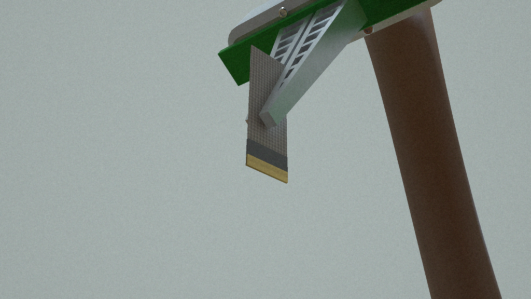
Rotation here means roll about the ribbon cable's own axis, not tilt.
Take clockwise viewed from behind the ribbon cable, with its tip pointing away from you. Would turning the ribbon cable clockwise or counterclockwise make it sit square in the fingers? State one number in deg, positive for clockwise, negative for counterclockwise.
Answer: -13
